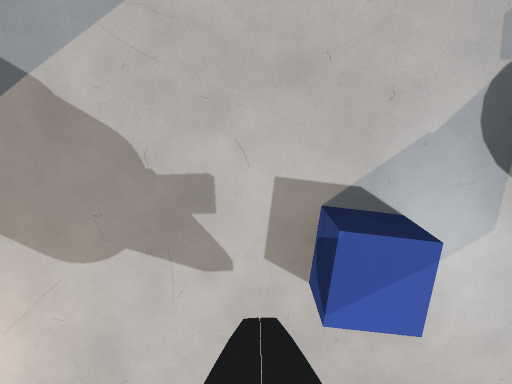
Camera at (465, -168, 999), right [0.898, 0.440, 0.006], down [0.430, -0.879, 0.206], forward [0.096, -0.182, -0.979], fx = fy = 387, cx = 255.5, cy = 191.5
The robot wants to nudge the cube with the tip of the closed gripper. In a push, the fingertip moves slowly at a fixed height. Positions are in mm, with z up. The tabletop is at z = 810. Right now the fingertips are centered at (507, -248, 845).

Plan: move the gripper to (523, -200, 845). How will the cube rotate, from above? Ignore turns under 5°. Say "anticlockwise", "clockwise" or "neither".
clockwise
